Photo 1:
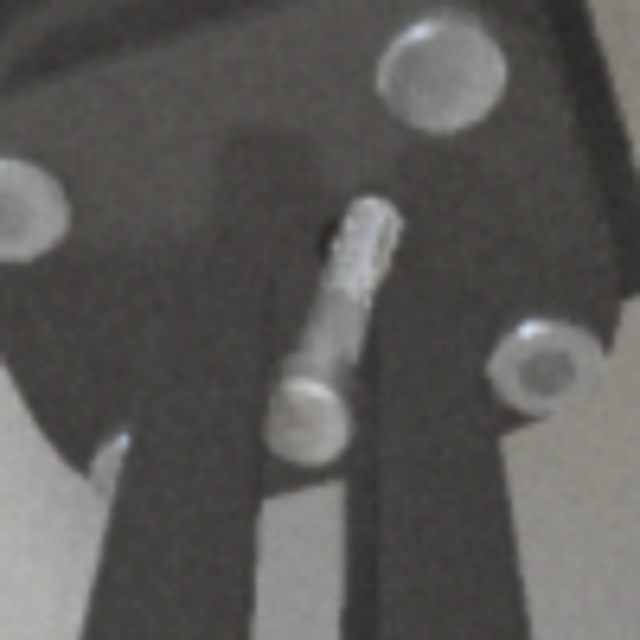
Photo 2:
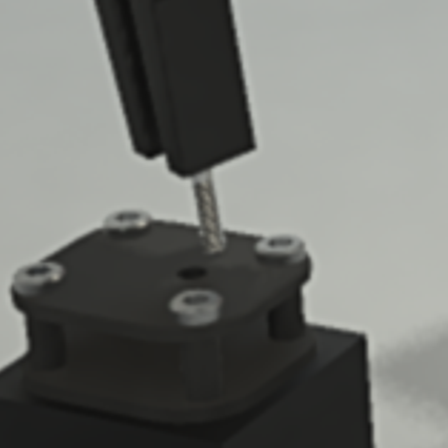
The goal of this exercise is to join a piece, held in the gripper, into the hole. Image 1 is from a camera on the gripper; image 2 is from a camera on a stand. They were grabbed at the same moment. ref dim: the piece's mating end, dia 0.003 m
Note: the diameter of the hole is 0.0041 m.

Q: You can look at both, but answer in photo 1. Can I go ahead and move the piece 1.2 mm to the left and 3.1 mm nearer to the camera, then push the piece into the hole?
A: Not yet. That move goes the wrong way. Tilt the piece's rear end 11 degrees to the right and 2 degrees further from the camera, pivoting on its leading end. Shift the piece 1.2 mm to the left and 3.1 mm further from the camera. Then guide it straight in.
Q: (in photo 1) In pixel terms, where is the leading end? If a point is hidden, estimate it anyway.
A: (373, 221)
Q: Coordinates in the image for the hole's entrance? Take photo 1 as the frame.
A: (352, 244)
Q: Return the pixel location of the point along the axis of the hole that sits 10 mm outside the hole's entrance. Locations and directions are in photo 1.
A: (354, 353)
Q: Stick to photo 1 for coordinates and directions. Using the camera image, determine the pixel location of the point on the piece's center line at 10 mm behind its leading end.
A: (337, 324)
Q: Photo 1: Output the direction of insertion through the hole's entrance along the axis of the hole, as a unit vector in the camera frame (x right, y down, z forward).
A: [0.05, -0.50, 0.87]
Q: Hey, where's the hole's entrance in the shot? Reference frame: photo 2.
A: (192, 273)
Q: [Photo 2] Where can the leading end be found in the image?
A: (214, 250)
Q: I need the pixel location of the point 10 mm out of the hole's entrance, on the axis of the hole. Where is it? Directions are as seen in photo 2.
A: (185, 202)
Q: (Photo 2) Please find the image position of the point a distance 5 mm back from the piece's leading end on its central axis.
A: (208, 213)
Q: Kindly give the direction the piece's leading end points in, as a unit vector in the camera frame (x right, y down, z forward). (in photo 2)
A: [0.15, 0.97, 0.17]
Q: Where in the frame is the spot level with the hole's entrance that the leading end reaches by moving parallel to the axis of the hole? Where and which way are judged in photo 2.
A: (216, 268)
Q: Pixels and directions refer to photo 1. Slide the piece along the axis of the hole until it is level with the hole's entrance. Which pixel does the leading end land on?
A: (372, 195)
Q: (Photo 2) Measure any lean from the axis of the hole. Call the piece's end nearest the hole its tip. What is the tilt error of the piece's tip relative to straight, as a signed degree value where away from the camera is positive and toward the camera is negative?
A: -10°
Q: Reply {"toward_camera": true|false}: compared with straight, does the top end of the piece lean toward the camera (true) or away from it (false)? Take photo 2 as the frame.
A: {"toward_camera": false}
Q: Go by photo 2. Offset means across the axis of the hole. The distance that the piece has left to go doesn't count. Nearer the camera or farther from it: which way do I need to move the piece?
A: Nearer the camera.
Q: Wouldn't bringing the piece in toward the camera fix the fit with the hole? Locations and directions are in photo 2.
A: Yes
